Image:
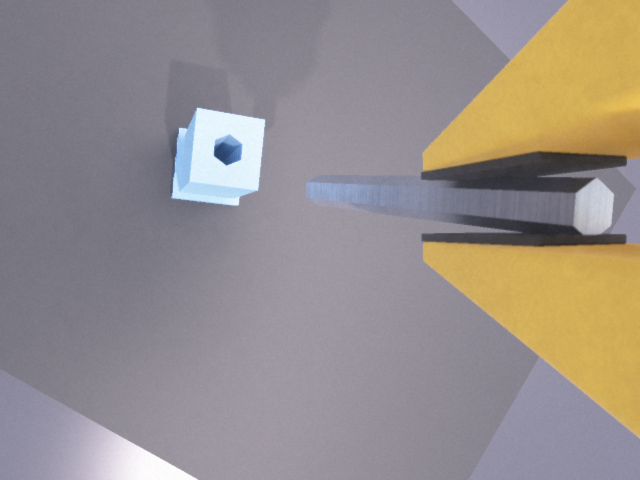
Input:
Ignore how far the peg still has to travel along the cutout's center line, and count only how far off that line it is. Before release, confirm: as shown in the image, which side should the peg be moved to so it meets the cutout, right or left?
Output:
Left
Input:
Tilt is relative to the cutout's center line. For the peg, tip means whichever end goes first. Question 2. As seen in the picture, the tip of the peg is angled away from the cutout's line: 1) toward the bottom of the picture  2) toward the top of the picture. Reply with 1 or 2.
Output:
2
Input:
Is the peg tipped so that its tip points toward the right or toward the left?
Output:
Its tip points toward the left.
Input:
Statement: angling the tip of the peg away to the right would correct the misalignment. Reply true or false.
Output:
true
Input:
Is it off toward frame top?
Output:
No
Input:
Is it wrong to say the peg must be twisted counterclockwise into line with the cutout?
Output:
Yes
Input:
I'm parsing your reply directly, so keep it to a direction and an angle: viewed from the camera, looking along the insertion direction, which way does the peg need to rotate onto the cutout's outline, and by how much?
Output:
clockwise 6.5°
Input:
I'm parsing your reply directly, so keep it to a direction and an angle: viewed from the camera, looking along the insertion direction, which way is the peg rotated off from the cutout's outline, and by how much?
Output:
counterclockwise 6.5°
